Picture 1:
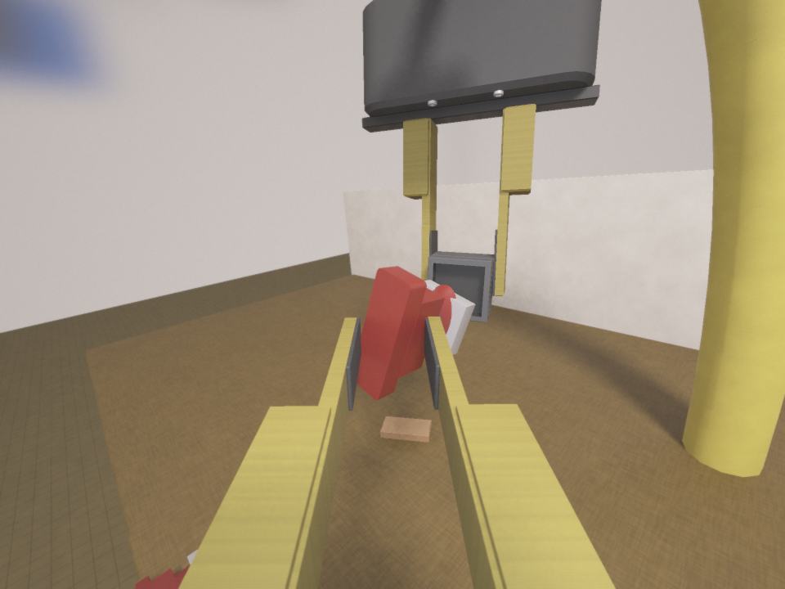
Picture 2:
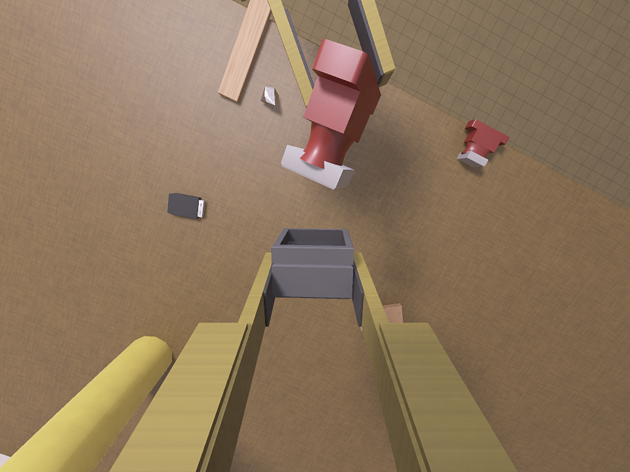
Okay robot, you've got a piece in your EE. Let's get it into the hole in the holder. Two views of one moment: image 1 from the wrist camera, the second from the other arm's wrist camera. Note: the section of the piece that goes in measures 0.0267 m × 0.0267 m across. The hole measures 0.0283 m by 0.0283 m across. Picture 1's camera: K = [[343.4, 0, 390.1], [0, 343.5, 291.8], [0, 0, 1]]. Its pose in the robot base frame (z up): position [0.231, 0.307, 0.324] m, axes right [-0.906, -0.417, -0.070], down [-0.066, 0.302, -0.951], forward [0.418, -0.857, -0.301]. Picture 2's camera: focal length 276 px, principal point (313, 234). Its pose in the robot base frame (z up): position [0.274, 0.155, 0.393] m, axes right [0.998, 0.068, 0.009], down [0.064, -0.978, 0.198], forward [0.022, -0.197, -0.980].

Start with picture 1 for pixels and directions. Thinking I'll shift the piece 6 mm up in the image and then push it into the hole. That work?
No. Swing the piece's tail end 21° right and 4° down in the image, pivoting on its leading end. Roll it 16° counterclockwise, as seen from its tail end. Then make that move, and guide it straight in.

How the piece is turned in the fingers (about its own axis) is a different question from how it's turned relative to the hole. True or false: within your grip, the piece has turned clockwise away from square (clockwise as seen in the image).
True

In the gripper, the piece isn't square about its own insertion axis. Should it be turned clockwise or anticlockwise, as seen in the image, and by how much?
anticlockwise, 20°
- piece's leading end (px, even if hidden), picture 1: (444, 315)
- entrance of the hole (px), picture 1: (457, 289)
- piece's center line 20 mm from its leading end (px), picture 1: (419, 323)
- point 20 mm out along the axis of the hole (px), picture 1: (449, 299)
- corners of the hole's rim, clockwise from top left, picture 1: (433, 263), (485, 266), (481, 317), (431, 311)
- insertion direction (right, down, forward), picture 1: [0.36, -0.26, 0.90]
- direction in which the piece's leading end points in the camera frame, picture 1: [0.68, -0.13, 0.72]
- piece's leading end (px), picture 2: (316, 177)
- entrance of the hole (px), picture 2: (314, 236)
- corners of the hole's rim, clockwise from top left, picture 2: (288, 229), (342, 230), (345, 245), (279, 244)
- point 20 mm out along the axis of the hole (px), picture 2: (314, 194)
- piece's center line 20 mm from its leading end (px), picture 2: (332, 135)
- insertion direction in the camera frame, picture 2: [0.00, 0.97, 0.25]
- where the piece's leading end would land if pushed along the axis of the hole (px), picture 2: (315, 233)
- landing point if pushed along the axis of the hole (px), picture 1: (455, 299)

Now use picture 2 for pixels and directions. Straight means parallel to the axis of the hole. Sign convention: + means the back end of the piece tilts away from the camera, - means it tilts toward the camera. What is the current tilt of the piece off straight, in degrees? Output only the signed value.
-5

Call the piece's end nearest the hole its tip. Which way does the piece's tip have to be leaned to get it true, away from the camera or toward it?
Toward

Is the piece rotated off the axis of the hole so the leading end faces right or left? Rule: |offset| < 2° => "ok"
left

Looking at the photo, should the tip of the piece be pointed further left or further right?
It should be pointed further right.
